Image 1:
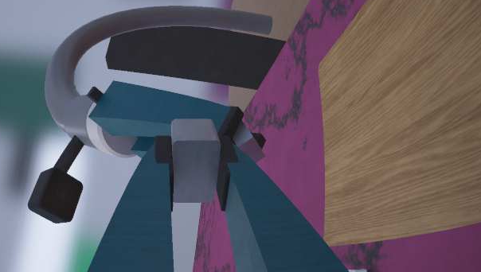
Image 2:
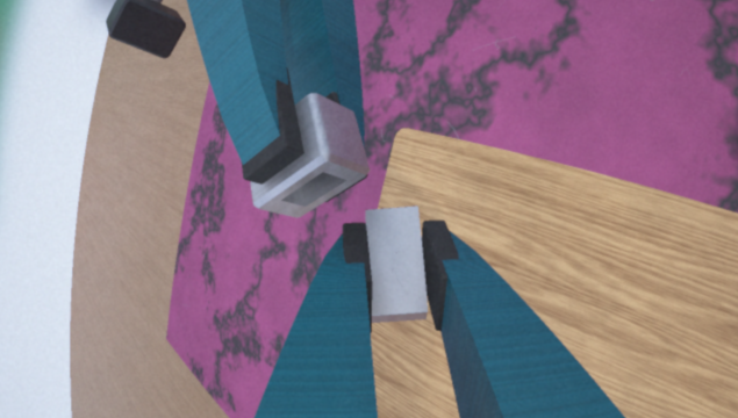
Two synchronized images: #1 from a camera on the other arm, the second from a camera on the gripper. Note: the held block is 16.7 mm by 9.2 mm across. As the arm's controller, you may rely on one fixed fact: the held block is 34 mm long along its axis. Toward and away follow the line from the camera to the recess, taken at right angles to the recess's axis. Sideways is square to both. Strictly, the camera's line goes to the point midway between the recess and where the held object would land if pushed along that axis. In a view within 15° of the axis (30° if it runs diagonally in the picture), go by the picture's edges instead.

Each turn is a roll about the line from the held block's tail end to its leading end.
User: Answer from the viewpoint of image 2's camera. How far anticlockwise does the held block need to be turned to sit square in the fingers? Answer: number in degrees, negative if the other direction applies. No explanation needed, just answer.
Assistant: -6
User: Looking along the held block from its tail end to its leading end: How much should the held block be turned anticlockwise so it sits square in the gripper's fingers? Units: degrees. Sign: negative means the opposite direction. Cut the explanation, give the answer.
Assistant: -6
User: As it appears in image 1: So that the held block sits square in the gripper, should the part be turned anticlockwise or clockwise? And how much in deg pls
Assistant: 6° anticlockwise
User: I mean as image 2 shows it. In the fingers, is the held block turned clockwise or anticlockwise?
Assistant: Anticlockwise
